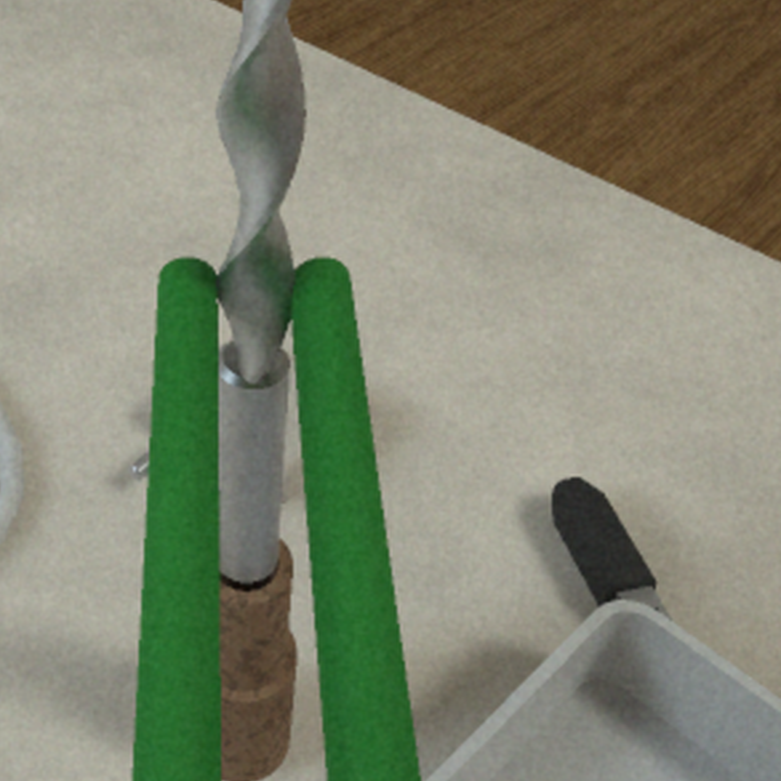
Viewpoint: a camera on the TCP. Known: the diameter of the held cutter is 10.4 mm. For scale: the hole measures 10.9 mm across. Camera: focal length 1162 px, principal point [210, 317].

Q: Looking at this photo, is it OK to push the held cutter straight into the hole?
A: Yes. It's lined up and straight, so push it straight in.
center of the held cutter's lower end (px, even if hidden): [245, 559]
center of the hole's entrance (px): [245, 563]
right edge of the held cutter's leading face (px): [271, 560]
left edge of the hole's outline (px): [212, 562]
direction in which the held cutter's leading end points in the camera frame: [0.00, 0.75, 0.67]
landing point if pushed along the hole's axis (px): [245, 564]
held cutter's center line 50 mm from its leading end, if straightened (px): [253, 336]
